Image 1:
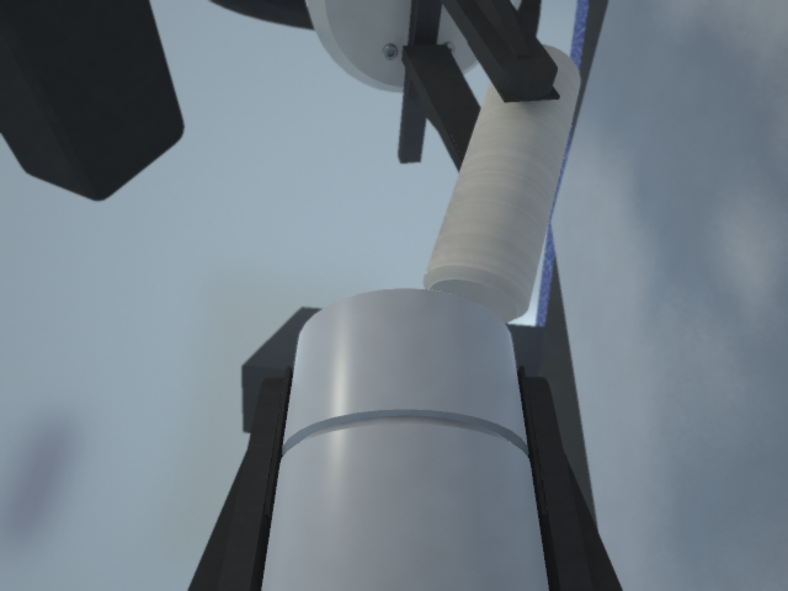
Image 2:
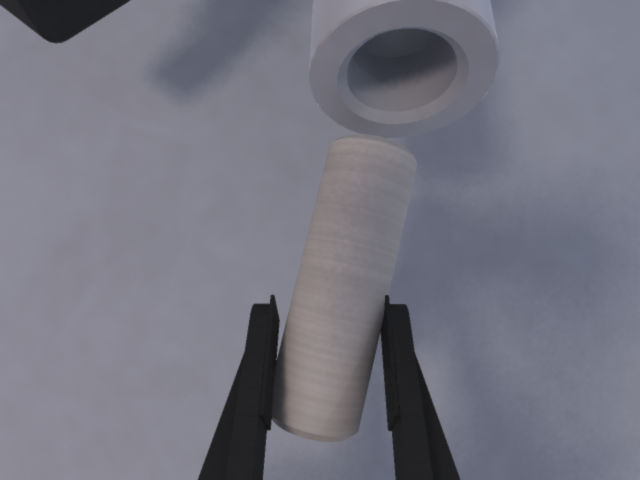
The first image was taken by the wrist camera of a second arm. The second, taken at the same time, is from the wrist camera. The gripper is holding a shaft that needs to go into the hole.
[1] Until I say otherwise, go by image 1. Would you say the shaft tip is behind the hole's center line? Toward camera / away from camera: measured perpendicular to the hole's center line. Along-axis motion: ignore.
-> No

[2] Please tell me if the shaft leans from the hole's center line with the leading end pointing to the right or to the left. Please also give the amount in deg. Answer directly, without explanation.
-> 18° left

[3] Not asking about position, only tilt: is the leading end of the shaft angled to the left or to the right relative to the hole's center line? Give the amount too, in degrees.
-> 18° left

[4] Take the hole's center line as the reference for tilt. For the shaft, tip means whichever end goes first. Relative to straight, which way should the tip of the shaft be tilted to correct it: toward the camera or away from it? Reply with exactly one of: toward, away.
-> toward

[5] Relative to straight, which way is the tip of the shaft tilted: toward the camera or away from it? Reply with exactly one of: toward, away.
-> away
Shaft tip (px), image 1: (472, 303)
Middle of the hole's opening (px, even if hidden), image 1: (405, 351)
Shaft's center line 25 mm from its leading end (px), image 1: (502, 199)
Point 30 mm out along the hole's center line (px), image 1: (405, 233)
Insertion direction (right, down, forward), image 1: [0.00, 0.80, -0.60]
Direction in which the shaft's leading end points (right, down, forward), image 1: [-0.30, 0.86, -0.42]
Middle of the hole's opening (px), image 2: (401, 82)
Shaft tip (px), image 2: (374, 149)
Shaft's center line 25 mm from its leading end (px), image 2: (349, 255)
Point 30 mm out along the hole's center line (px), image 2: (409, 209)
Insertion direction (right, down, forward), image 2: [0.02, -0.92, 0.39]
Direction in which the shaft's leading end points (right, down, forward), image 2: [0.23, -0.97, 0.11]
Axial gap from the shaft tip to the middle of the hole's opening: 8.3 mm
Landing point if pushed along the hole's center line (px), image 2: (373, 120)
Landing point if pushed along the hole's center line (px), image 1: (476, 341)

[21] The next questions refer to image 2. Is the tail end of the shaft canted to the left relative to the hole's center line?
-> Yes

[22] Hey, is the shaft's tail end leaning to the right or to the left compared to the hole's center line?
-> Left
